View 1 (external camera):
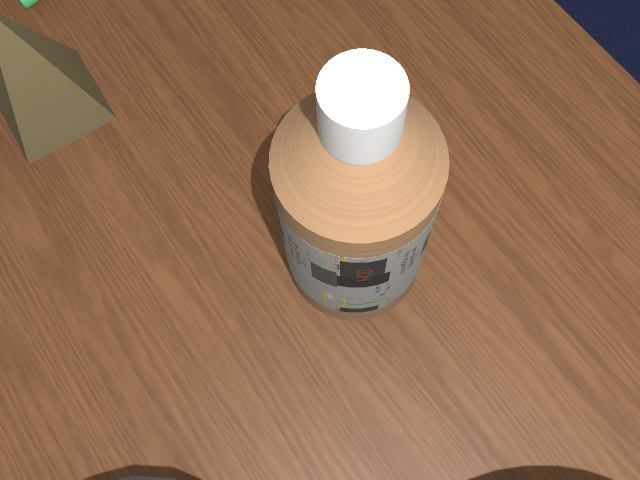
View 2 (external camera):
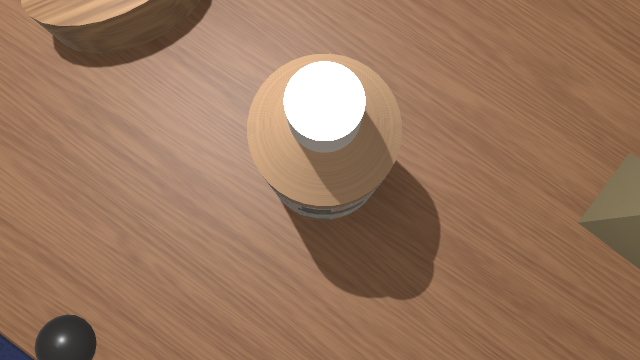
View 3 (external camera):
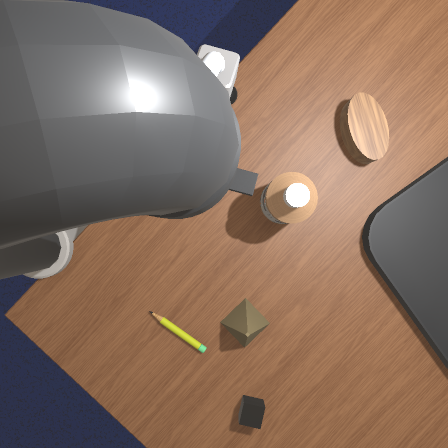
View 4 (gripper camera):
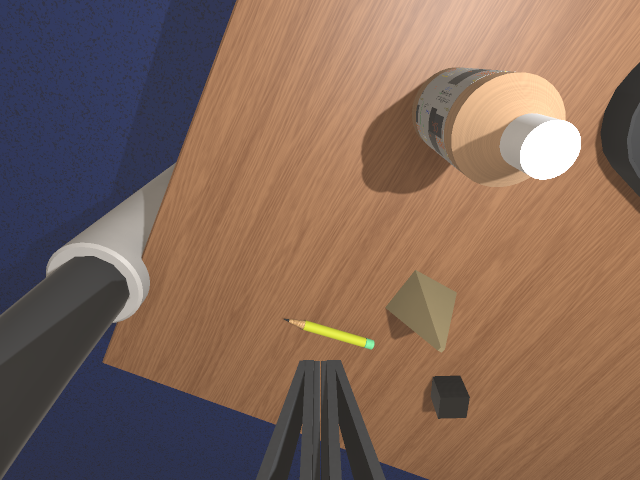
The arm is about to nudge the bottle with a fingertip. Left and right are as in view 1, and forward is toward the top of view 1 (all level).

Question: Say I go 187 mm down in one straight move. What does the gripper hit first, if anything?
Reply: Nothing
